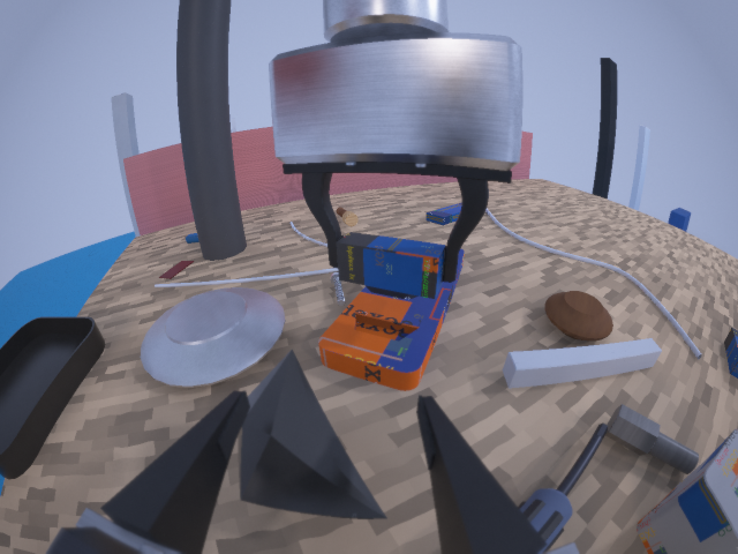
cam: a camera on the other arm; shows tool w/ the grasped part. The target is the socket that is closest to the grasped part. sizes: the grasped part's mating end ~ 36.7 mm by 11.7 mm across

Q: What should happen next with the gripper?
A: Move the grasped part 0.52 cm to the left and 0.35 cm nearer to the camera. Then push it straight in.
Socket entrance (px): (381, 327)
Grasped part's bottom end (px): (390, 291)
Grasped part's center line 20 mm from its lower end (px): (390, 261)
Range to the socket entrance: 18.8 cm
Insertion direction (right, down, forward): [0.04, 0.88, 0.48]
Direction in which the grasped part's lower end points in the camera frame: [0.04, 0.88, 0.48]
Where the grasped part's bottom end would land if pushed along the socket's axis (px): (389, 323)
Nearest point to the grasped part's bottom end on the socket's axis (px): (381, 295)
